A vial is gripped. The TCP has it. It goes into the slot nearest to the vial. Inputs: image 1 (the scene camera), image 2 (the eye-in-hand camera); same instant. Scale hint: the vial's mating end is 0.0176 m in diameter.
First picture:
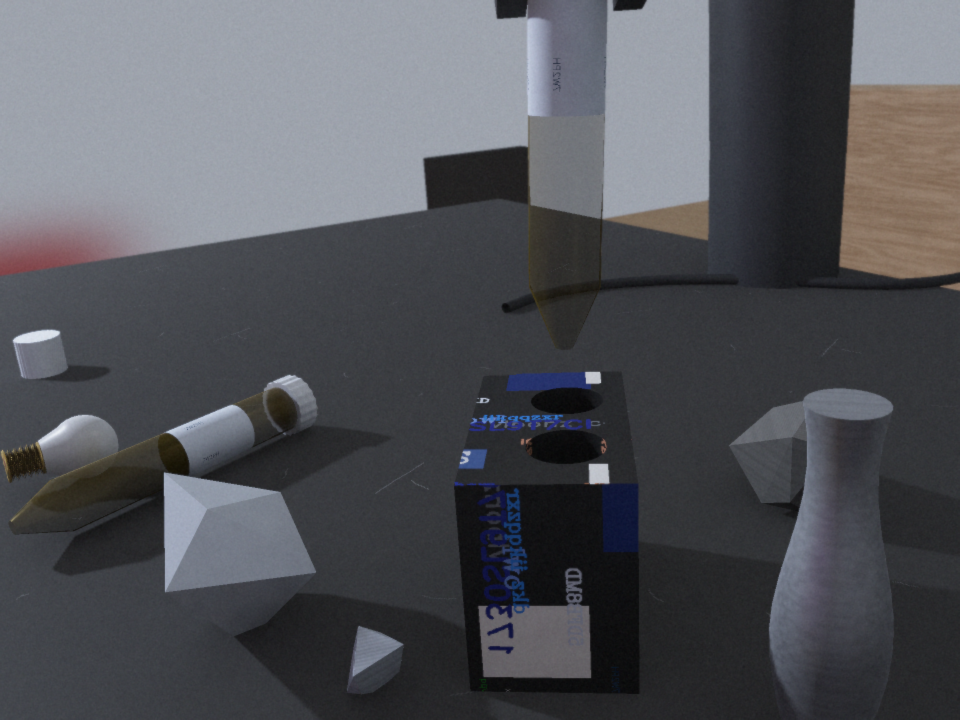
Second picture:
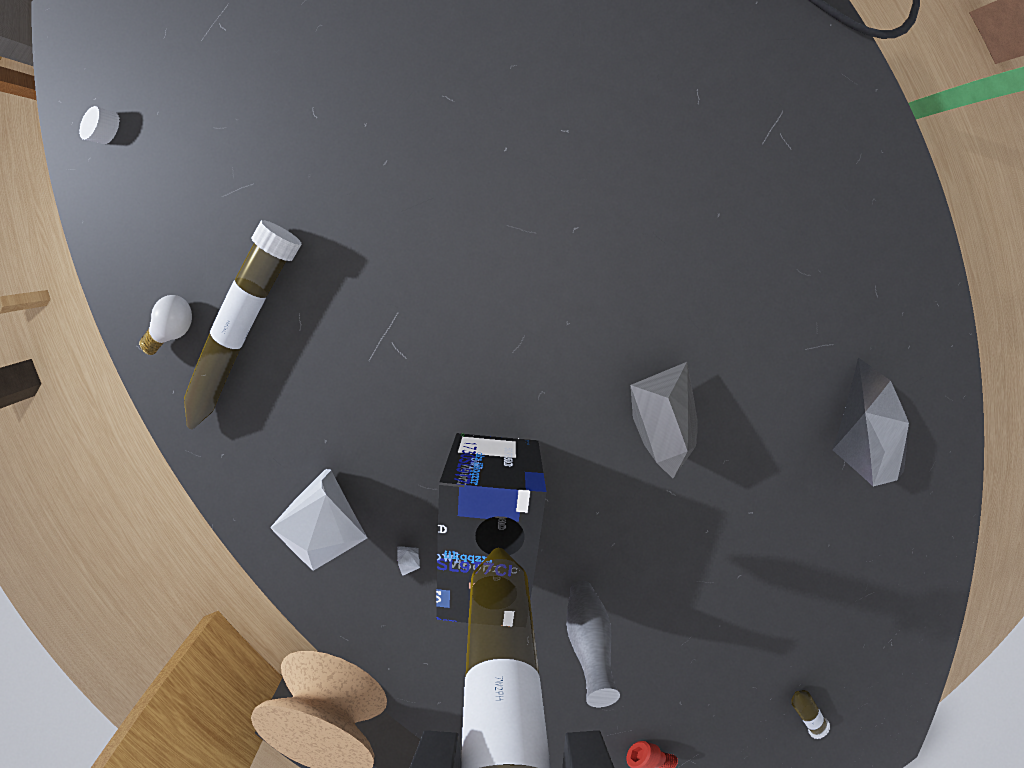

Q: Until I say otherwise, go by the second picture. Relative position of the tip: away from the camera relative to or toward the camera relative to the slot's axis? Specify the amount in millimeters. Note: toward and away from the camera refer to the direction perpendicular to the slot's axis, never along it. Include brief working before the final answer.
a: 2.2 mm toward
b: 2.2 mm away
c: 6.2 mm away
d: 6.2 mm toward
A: The second picture: tip at (498, 552), slot at (499, 537)
The first picture: tip at (564, 347), slot at (566, 400)
Let g be the gap along the axis, d the offset away from the second picture's camera, and s the offset to the right in the second picture
s ≈ -0.2 mm
In the second picture it looks 5.5 mm out along the axis: 0.55 g + 0.84 d = 5.5
In the first picture it looks 13.3 mm out along the axis: 0.93 g - 0.37 d + 0.01 s = 13.3
Solving: g = 13.4 mm, d = -2.2 mm
Answer: a
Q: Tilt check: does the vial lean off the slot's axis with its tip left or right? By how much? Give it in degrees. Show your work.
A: Tip at (498, 552)
50 mm back along its center line: (501, 663)
If it were straight, that would be at (493, 663)
The difference has a component of 8.3 px right
At about 4.06 px/mm, that's 8.3 / 4.06 = 2.0 mm
Its tail end leans asin(2.0 / 50) = 2° that way, so its tip points left
Answer: 2° left
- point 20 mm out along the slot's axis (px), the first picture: (564, 324)
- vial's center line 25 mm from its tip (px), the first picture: (565, 248)
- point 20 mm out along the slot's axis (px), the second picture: (498, 569)
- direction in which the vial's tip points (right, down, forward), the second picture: [-0.04, -0.23, 0.97]
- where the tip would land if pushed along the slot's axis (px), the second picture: (499, 532)
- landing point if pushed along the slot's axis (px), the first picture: (565, 397)
